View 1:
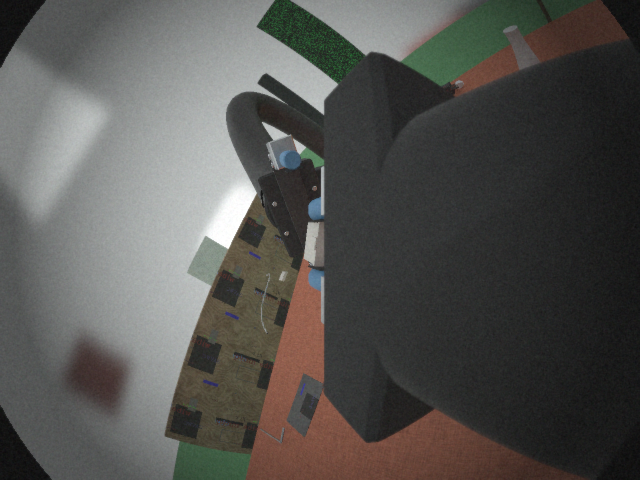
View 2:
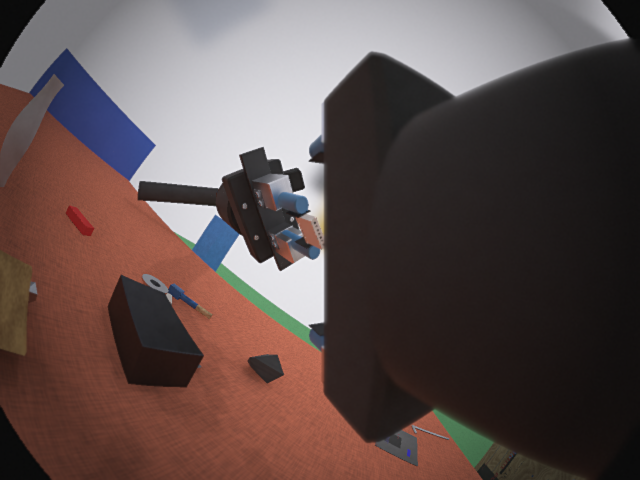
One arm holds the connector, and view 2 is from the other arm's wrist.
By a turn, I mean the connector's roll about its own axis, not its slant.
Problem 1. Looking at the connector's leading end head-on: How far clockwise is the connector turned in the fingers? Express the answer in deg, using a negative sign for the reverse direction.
-6
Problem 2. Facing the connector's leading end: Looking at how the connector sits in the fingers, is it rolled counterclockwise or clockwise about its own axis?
Counterclockwise
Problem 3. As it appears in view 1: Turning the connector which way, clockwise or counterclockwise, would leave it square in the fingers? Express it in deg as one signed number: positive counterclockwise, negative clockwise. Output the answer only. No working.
6
